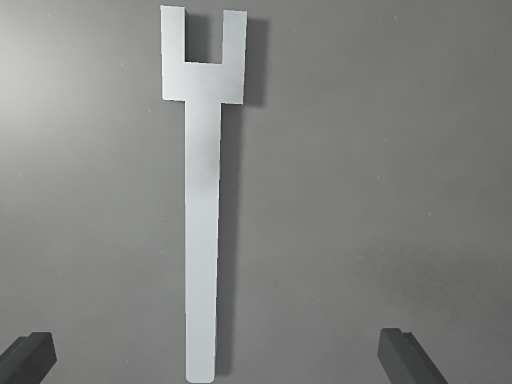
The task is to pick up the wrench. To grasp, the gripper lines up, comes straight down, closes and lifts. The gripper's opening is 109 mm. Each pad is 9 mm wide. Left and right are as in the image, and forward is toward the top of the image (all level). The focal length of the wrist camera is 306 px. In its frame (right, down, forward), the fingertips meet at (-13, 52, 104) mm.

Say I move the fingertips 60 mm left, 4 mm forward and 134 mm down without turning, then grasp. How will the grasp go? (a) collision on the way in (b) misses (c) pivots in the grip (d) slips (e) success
e

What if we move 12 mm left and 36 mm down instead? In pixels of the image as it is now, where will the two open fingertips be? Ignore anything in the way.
(77, 285) and (319, 284)

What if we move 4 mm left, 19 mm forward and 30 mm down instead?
(82, 252) and (344, 251)

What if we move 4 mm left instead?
(44, 346) and (367, 342)
